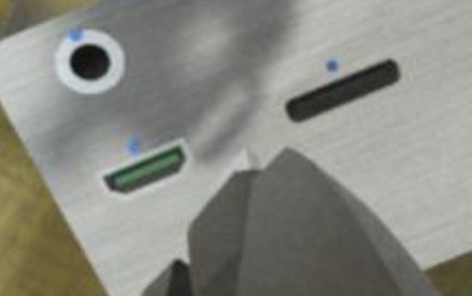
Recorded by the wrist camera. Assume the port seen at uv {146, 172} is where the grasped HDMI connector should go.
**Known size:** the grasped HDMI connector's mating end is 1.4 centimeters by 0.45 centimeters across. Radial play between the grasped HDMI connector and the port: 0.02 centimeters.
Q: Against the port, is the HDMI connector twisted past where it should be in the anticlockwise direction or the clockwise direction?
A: anticlockwise

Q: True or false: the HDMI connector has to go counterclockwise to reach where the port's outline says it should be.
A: False.

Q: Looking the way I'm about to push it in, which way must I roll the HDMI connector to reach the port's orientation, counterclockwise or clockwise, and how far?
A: Clockwise, 28°.

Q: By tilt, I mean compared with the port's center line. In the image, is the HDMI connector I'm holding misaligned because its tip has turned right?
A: No

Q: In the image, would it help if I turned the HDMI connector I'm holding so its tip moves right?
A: Yes

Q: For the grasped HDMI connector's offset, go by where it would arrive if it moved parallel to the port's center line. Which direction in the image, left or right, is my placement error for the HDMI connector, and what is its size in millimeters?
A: Right, 14 mm

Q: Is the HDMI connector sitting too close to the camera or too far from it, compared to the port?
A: Too close

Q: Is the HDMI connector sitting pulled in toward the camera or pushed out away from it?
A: Pulled in toward the camera, 2 mm.

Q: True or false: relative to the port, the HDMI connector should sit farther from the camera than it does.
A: True
